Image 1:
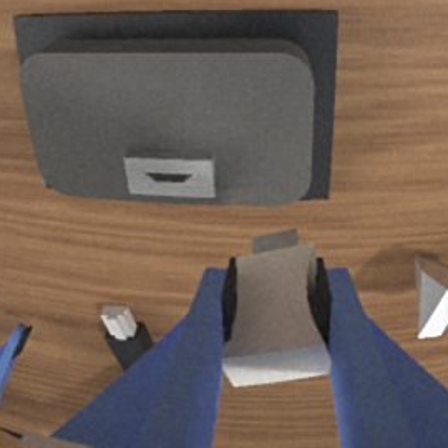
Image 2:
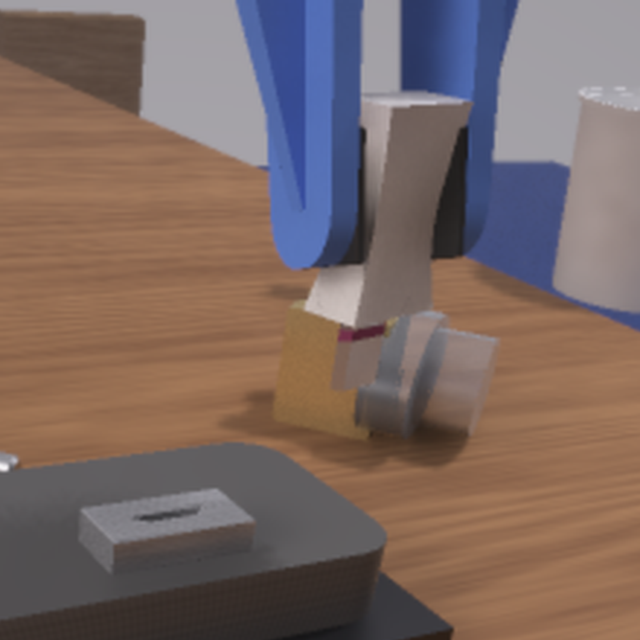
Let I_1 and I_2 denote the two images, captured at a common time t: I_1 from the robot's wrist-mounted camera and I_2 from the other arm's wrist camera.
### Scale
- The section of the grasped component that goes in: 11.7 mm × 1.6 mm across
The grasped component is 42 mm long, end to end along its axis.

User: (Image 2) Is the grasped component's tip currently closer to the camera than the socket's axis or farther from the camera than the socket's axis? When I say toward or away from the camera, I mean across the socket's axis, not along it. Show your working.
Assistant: Image 2: tip at (355, 385), socket at (168, 513)
Image 1: tip at (275, 234), socket at (169, 178)
Let g be the gap along the axis, d the offset away from image 2's camera, and s the offset to the right in image 2
s ≈ 28.4 mm
In image 2 it looks 23.8 mm out along the axis: 0.91 g + 0.42 d - 0.03 s = 23.8
In image 1 it looks 4.6 mm out along the axis: 0.58 g - 0.8 d + 0.16 s = 4.6
Solving: g = 20.3 mm, d = 14.7 mm
So: Farther
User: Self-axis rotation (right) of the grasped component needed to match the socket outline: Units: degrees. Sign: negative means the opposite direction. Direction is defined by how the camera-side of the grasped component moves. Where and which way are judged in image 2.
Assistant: -15
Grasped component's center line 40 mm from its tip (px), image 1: (276, 359)
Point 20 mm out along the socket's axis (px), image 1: (154, 219)
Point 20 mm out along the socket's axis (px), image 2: (179, 397)
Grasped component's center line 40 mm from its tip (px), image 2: (404, 114)
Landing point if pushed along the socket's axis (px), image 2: (334, 498)
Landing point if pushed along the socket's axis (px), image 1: (275, 191)
